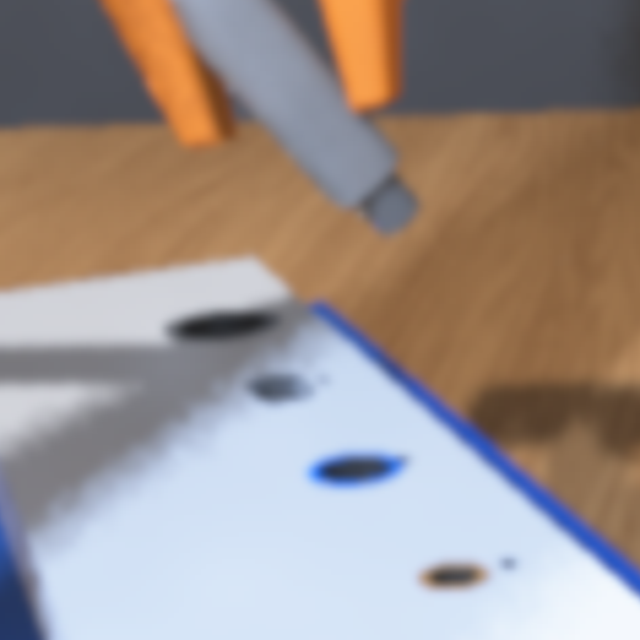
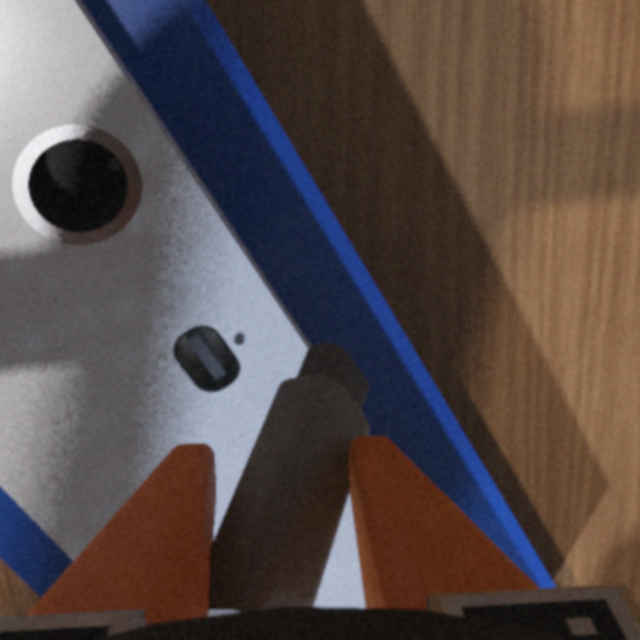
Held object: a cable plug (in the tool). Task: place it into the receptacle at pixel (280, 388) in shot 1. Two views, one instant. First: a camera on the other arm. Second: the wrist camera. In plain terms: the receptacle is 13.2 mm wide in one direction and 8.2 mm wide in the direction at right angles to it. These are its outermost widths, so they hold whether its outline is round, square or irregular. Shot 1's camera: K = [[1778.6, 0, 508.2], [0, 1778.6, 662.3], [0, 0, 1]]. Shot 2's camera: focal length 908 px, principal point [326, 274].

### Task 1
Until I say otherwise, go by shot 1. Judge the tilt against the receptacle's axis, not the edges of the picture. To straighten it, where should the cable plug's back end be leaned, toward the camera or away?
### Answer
It should be leaned away from the camera.
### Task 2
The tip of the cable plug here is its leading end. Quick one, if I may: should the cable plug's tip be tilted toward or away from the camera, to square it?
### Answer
Toward
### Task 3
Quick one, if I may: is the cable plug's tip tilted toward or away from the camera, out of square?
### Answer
Away
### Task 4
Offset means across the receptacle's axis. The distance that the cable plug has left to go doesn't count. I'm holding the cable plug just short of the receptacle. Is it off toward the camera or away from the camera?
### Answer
It's off away from the camera.
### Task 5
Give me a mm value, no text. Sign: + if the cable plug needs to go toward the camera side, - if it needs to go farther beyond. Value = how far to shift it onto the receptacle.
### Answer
3.7
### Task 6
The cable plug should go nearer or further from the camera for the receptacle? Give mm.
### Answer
Nearer, 3.7 mm.
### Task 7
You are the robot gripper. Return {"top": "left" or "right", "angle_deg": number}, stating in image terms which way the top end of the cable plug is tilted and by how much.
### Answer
{"top": "left", "angle_deg": 34.1}
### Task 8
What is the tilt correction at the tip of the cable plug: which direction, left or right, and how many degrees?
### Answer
Left, 34.1°
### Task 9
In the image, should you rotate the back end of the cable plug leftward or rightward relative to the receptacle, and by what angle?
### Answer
Rightward, 34.1°
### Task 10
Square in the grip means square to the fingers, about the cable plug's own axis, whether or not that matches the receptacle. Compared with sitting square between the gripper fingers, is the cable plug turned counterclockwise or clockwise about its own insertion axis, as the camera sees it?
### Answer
Counterclockwise
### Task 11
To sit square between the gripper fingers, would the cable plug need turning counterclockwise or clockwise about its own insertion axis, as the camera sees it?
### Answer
Clockwise
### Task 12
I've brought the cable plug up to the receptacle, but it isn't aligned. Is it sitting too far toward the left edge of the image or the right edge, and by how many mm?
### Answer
The right edge, 19.9 mm
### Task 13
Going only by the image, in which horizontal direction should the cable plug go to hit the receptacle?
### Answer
Leftward
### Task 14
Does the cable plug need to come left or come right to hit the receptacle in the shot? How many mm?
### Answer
Left, 19.9 mm
